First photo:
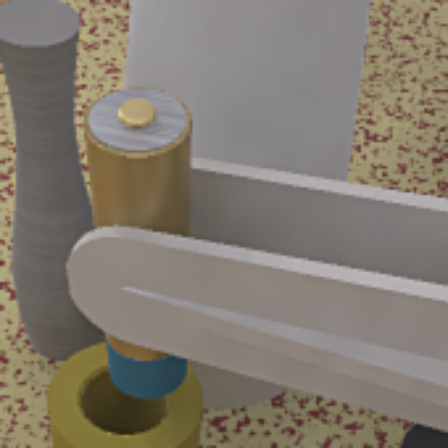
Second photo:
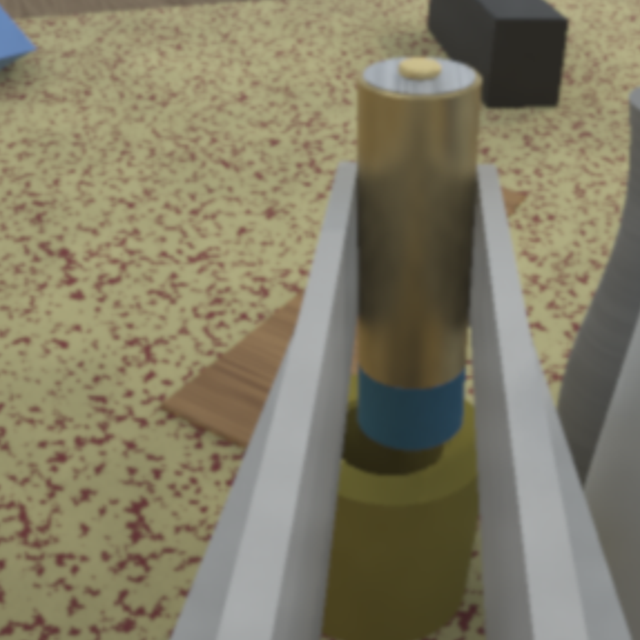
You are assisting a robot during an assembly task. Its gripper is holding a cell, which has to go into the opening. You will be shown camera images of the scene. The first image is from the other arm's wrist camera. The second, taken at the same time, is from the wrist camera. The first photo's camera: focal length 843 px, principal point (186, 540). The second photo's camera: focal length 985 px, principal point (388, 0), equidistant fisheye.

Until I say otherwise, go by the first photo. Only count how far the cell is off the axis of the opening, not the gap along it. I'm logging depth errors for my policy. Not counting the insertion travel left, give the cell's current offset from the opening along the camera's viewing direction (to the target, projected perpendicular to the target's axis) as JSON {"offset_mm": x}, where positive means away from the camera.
{"offset_mm": 1.5}

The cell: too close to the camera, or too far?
Too far

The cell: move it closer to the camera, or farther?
Closer

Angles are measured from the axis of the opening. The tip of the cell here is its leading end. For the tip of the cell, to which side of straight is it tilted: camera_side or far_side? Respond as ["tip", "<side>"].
["tip", "far_side"]

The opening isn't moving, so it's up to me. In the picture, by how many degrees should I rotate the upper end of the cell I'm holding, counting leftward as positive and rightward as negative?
-2°

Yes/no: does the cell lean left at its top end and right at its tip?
yes

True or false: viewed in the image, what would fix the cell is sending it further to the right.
False
